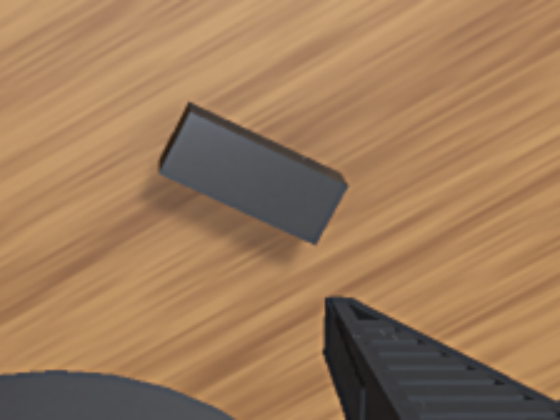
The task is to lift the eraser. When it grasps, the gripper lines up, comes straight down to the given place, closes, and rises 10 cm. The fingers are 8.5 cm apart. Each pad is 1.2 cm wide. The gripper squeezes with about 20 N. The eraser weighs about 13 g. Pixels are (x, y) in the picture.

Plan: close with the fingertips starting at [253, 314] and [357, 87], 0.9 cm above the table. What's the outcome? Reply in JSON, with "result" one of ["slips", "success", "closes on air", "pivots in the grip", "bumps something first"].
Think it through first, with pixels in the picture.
Way in: clear.
The fingers overlap it by 0.4 cm from their tips.
Width at the pads: 2.3 cm
Once gripped, the pads press on it head-on.
Weight: about 13 g
Center of mass: [251, 173], 2.0 cm horizontally from the middle of where it's gripped
The pads can hold that.
Answer: {"result": "success"}
